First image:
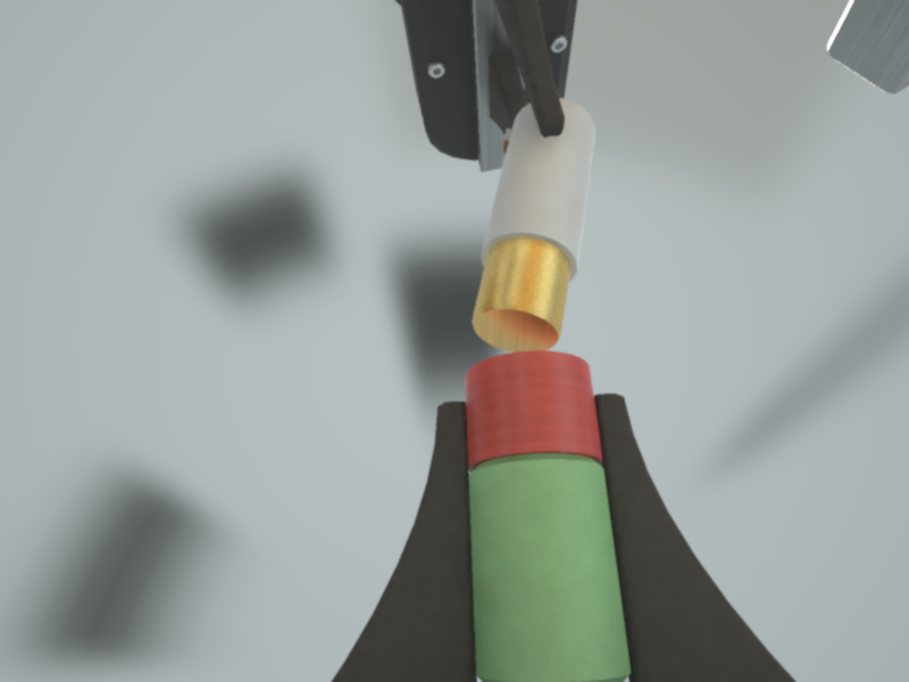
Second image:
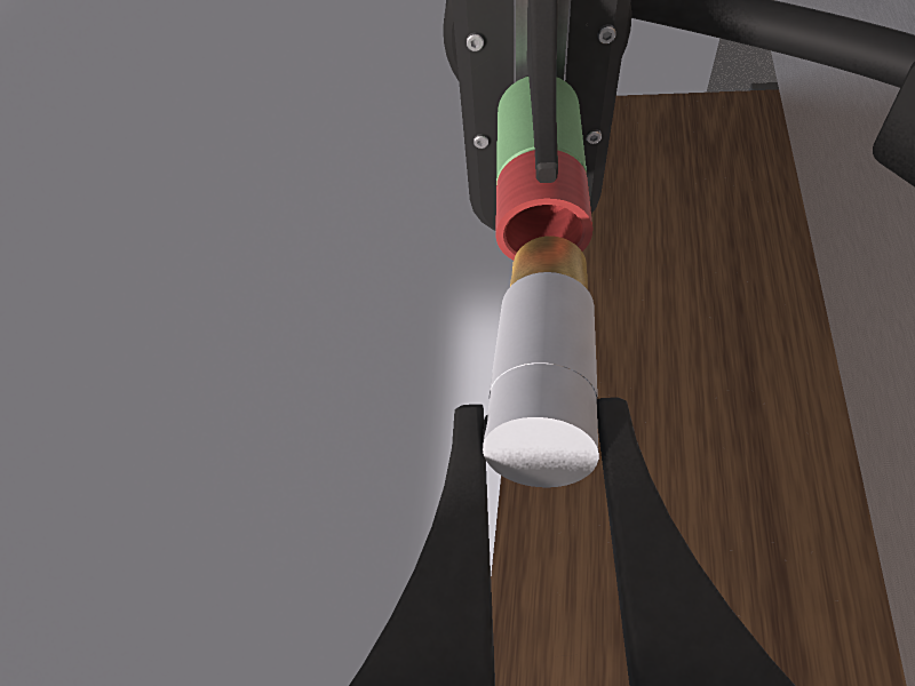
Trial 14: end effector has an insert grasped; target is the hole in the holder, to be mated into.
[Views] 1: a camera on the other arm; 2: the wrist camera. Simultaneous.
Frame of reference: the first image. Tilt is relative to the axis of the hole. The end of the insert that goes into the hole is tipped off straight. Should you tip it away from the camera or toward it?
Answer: away
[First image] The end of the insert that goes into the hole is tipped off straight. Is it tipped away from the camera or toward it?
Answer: toward
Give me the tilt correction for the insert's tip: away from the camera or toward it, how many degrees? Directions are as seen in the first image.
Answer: Away from the camera, 5.4°
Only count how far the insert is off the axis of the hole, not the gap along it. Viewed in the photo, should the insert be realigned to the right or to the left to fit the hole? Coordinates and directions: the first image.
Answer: Right
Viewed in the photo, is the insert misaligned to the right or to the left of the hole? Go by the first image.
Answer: Left
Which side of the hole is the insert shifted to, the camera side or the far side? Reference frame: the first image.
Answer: The camera side, 1.2 mm.
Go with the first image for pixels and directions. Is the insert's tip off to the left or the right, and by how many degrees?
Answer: The left, 13.2°
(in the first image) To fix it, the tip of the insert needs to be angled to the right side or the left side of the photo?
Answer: It needs to be angled to the right side.
